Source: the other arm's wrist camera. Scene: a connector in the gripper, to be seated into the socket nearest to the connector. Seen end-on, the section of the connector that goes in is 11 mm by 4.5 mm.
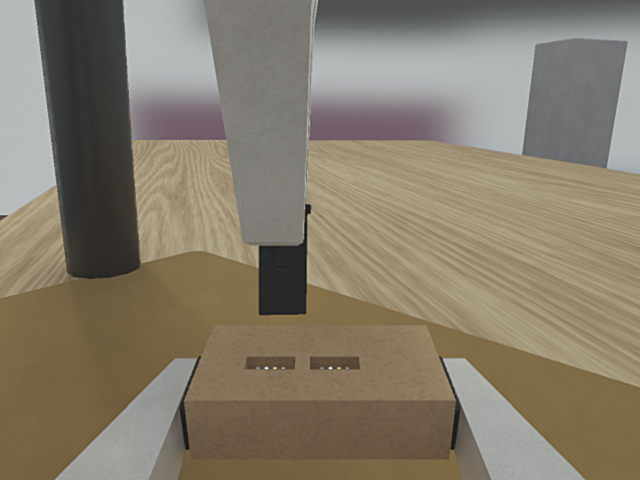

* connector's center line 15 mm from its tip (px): (282, 249)
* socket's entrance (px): (270, 362)
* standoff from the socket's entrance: 11.5 mm
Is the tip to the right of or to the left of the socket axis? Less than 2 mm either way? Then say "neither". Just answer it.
right
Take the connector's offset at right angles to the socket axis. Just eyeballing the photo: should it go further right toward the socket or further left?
It should go further left.
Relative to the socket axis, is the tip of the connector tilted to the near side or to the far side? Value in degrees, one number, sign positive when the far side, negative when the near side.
-13
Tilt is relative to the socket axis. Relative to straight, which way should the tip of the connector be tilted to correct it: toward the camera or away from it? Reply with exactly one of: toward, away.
away
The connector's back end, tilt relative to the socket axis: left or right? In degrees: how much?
right, 2 degrees
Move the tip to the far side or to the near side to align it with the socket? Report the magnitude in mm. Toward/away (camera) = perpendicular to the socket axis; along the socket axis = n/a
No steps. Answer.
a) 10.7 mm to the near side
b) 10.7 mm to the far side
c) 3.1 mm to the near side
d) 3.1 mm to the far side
c
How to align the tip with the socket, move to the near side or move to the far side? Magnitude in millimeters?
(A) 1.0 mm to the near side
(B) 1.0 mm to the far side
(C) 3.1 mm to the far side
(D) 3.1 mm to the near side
D
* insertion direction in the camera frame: [0.00, 0.94, 0.35]
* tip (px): (282, 312)
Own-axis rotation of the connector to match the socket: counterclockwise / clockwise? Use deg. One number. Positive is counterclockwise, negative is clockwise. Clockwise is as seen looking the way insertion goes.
-7
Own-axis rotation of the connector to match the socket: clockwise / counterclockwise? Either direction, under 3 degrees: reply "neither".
clockwise
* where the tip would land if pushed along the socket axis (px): (283, 354)
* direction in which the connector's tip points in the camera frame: [-0.02, 0.99, 0.13]
